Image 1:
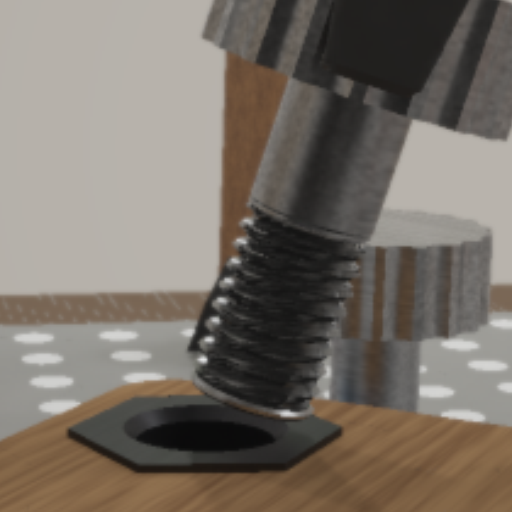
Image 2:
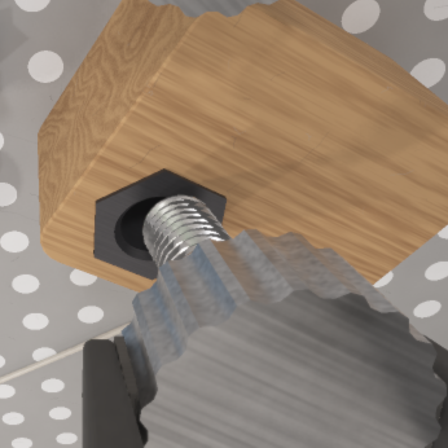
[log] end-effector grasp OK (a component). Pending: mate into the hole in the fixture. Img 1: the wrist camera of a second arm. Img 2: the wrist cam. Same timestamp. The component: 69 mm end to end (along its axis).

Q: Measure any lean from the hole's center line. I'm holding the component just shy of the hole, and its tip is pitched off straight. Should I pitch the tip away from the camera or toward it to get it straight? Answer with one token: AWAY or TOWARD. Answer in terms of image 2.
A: TOWARD
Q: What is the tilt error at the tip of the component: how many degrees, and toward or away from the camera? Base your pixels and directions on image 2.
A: 15° away from the camera
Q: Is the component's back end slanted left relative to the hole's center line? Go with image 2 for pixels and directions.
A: no
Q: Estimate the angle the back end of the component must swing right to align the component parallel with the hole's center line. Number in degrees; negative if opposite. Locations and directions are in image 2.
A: -6
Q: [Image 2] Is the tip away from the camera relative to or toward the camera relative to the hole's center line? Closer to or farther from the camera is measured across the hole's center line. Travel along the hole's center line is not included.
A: toward
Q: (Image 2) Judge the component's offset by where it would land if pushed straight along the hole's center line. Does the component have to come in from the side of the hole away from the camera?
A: No
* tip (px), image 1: (249, 397)
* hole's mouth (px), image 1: (206, 427)
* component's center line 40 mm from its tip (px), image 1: (334, 148)
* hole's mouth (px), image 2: (158, 229)
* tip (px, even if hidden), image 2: (177, 227)
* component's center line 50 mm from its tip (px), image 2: (246, 345)
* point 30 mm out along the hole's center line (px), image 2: (181, 314)
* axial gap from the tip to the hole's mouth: 6 mm
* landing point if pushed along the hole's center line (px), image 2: (173, 213)
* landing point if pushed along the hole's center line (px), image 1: (248, 434)
